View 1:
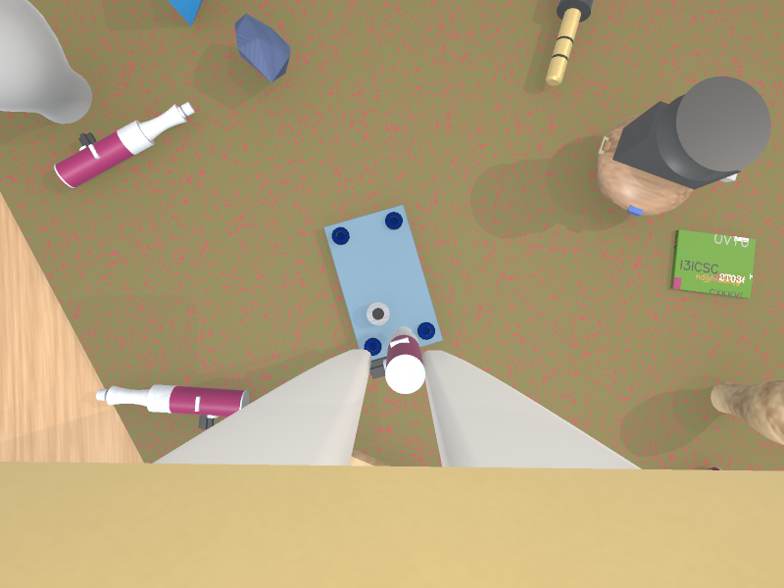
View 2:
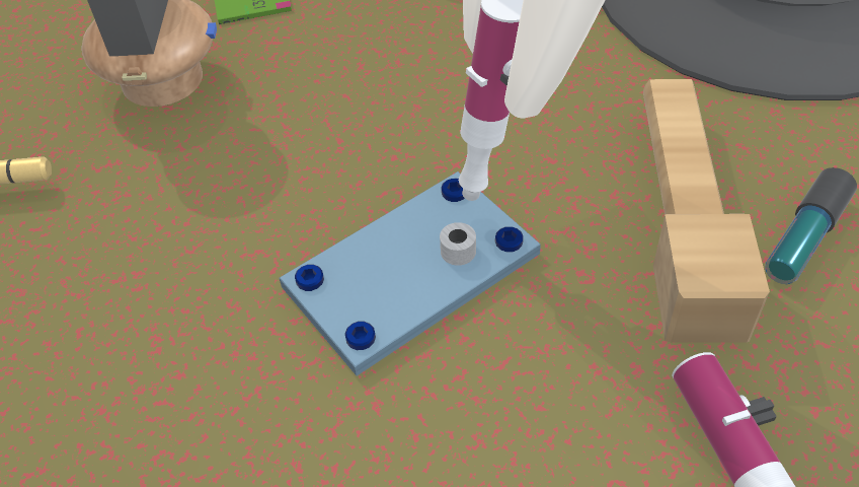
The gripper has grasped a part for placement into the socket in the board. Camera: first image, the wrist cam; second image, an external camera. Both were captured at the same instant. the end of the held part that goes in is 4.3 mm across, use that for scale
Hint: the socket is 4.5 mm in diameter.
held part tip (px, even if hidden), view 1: (402, 333)
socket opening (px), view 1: (378, 313)
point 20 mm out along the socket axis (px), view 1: (377, 314)
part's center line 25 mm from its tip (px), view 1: (403, 348)
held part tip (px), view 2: (470, 194)
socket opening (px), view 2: (457, 236)
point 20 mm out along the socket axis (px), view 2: (455, 178)
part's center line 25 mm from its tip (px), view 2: (485, 118)
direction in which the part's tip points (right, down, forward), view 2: [-0.10, 0.66, 0.75]
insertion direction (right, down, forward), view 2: [0.04, 0.65, 0.76]
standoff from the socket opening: 2.4 mm
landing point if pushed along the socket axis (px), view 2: (471, 201)
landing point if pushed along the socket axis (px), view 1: (402, 333)
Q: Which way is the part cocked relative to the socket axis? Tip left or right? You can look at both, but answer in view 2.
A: left
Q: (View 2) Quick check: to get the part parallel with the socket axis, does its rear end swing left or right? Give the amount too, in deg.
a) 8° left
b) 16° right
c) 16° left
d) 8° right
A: a
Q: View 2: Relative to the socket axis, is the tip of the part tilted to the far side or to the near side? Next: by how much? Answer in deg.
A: near side, 1°
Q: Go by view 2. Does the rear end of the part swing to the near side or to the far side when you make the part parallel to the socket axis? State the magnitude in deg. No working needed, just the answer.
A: near side, 1°
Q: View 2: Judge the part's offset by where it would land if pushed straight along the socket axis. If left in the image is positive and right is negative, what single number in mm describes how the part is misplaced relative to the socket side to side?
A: -3.4 mm
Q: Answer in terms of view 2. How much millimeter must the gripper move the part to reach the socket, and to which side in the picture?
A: 3.4 mm to the left
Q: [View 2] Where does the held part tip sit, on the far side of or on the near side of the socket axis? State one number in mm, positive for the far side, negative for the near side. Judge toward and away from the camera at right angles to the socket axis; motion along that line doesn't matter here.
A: +11.3
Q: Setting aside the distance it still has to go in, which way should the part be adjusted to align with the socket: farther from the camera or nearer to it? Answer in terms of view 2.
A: Nearer
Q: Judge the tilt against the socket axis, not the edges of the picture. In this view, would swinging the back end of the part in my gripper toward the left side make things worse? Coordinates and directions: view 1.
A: Yes
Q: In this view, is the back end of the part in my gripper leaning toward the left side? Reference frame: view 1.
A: Yes
